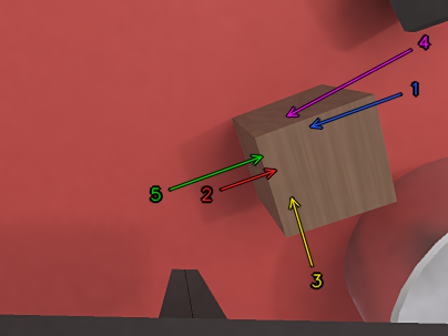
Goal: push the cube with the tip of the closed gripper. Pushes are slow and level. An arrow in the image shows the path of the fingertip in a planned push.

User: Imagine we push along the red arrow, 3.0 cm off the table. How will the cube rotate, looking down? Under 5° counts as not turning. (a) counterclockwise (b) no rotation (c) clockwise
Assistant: b
